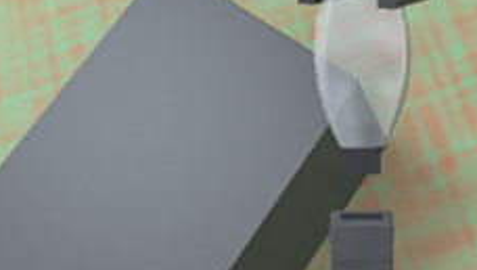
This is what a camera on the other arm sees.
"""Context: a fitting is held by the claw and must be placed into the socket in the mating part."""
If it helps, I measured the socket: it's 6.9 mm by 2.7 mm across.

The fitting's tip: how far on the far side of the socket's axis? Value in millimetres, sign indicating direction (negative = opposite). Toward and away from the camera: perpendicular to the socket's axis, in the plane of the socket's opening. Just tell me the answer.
4.2
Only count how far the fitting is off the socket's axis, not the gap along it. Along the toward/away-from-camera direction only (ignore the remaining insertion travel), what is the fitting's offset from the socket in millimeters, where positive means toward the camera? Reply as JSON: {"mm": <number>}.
{"mm": -4.2}
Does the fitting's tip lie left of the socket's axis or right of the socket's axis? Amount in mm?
right, 0.1 mm
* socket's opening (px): [361, 216]
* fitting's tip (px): [362, 172]
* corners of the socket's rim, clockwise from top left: [341, 213], [382, 213], [383, 219], [340, 219]
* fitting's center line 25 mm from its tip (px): [362, 26]
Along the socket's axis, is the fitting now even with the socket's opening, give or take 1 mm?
no
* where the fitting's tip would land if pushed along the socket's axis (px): [362, 207]
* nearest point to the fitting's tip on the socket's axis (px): [361, 181]
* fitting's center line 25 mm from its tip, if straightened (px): [362, 26]
